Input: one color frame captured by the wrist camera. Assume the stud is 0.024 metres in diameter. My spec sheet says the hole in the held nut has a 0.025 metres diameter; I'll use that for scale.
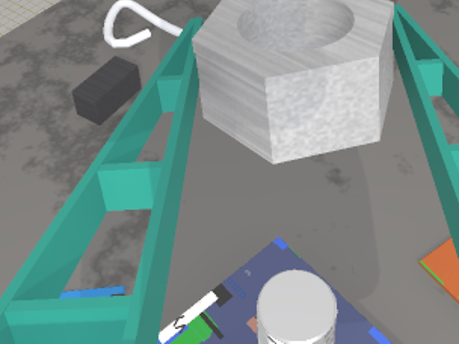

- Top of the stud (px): (296, 304)
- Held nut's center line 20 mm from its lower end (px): (295, 21)
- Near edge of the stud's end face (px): (295, 341)
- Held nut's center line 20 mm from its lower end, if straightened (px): (302, 28)
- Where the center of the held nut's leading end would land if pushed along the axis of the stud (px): (296, 303)
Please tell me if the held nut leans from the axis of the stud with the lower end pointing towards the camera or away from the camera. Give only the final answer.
Towards
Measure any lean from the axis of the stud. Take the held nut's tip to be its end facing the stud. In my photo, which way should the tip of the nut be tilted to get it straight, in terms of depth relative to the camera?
Away from the camera
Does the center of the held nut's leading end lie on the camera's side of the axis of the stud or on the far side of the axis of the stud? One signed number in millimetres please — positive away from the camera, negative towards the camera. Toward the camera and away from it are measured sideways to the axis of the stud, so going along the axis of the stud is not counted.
0.3
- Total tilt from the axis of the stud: 9 degrees
